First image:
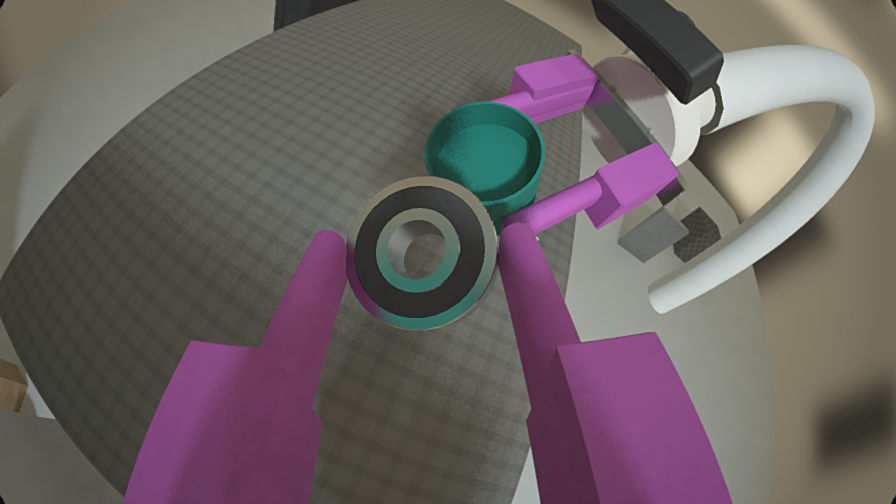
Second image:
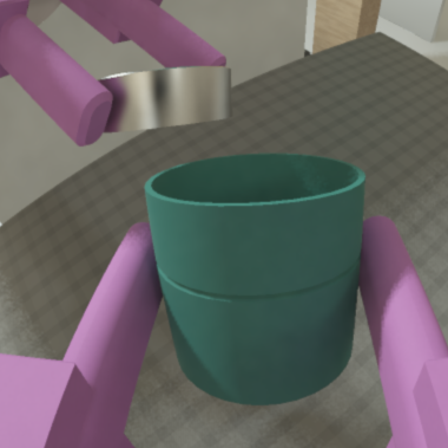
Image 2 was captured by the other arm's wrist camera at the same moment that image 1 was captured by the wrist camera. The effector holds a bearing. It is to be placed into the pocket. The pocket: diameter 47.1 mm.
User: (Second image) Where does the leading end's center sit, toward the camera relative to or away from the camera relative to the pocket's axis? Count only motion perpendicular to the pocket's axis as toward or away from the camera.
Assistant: away
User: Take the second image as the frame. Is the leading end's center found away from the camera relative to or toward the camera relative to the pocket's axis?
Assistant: away
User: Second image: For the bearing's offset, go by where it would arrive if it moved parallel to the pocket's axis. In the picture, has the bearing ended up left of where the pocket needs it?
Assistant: Yes
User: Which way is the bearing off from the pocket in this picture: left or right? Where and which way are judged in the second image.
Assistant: left
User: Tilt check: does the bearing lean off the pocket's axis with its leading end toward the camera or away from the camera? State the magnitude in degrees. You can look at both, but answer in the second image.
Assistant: 0 degrees
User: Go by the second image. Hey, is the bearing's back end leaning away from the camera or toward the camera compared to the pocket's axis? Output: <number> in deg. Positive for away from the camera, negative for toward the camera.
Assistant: 0
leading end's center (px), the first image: (428, 259)
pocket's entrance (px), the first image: (483, 148)
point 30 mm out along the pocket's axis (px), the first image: (477, 102)
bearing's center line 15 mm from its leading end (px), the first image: (417, 249)
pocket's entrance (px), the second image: (254, 172)
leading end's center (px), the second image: (163, 121)
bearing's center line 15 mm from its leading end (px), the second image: (160, 77)
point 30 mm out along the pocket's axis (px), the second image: (250, 39)
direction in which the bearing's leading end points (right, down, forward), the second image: [0.01, 0.90, 0.43]
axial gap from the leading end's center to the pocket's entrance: 10.2 mm
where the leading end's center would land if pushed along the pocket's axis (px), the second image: (165, 151)
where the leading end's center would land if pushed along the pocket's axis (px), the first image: (435, 264)
